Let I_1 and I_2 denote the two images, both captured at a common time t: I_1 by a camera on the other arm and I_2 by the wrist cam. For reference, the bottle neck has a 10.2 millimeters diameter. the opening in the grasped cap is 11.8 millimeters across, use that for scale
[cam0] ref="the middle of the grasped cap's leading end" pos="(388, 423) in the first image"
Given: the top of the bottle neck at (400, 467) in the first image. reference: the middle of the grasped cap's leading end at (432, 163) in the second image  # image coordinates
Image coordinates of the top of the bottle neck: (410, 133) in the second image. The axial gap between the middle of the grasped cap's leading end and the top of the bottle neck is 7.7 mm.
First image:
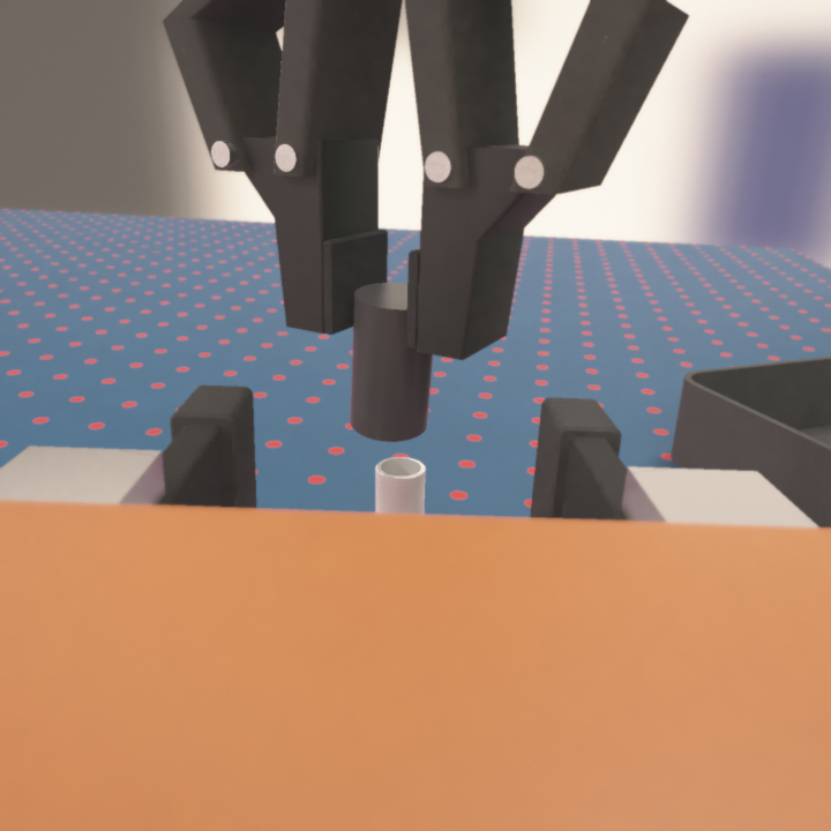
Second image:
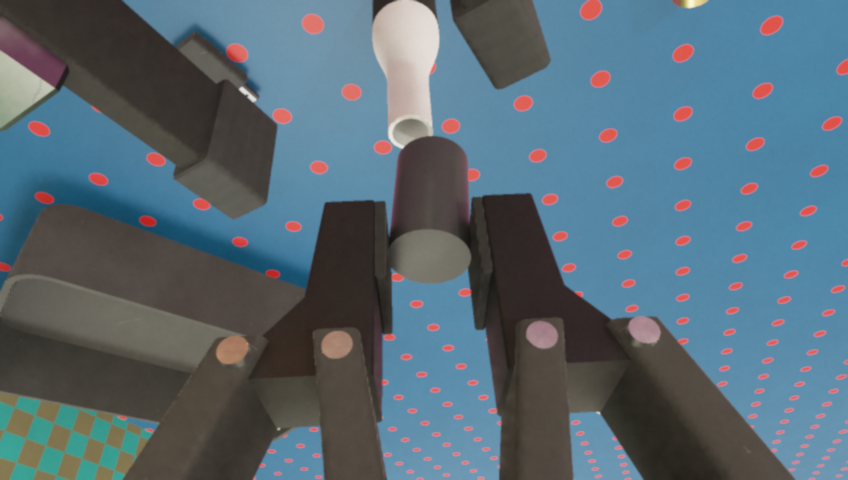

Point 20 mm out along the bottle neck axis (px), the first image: (402, 374)
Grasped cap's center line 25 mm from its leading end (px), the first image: (395, 308)
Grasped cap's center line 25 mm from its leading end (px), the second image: (429, 247)
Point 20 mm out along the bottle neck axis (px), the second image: (413, 197)
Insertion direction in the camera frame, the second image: [-0.05, -0.78, 0.63]
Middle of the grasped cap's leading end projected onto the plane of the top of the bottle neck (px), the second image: (430, 140)
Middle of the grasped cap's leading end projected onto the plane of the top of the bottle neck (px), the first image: (388, 457)

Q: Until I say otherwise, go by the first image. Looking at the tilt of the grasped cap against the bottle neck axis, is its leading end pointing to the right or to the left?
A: Left

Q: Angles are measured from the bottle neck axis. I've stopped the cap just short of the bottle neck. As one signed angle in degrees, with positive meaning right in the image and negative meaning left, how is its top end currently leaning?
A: 2°

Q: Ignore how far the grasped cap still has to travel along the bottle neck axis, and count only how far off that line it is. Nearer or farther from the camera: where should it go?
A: nearer

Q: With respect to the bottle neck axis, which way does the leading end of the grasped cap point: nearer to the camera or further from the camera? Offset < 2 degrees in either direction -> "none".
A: Further

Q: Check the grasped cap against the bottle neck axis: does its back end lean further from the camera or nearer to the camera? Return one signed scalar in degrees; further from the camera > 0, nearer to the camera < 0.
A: -5

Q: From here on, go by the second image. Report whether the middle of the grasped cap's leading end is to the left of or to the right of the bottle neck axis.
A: Right
